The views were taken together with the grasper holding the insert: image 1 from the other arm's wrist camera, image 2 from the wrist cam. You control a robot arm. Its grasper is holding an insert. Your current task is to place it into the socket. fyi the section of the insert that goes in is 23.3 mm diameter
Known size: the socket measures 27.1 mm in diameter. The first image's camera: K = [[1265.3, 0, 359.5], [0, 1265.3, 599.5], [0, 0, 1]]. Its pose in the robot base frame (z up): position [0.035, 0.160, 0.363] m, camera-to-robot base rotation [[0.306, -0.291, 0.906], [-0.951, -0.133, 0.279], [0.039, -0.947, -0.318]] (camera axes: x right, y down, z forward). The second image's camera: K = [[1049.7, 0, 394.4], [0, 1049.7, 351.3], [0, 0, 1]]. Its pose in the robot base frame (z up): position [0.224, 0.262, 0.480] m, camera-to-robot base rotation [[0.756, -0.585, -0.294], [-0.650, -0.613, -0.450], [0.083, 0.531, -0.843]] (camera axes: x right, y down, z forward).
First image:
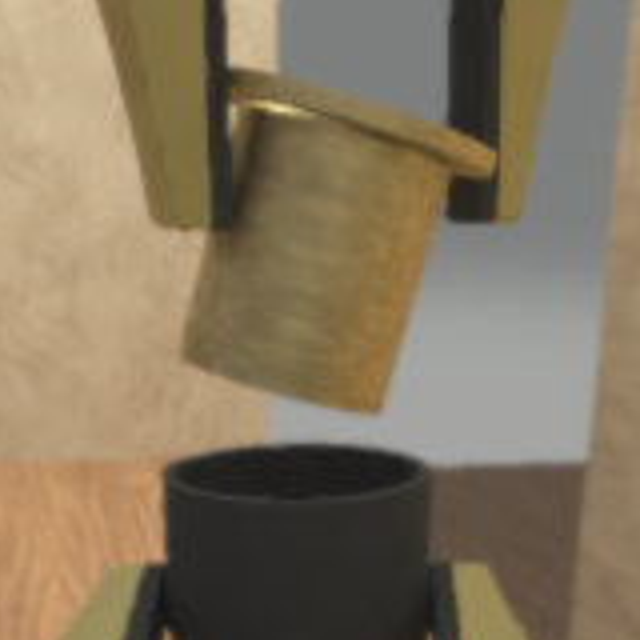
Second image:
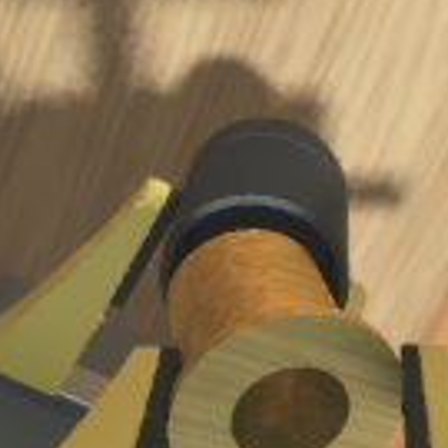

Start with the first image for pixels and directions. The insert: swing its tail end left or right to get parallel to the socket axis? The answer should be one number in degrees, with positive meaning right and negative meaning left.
-16.2

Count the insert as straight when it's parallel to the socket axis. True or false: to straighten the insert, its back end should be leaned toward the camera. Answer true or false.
true

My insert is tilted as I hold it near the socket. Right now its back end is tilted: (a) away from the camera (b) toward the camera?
a

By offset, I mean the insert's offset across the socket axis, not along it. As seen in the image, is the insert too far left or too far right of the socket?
Too far left

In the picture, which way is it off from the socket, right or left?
left
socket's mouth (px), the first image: [297, 469]
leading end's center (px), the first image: [280, 383]
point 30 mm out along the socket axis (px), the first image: [292, 186]
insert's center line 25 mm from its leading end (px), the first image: [342, 152]
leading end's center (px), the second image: [245, 298]
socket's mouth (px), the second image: [255, 282]
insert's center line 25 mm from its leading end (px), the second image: [284, 398]
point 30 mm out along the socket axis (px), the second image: [240, 385]
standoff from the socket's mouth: 0.0093 m
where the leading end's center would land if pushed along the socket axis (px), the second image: [249, 270]
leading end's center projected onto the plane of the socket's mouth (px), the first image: [282, 466]

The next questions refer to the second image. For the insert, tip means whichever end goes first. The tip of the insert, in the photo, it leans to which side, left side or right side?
left

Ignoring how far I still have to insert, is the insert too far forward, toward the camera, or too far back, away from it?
It's too far forward.

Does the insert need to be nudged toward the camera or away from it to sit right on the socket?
Away from it
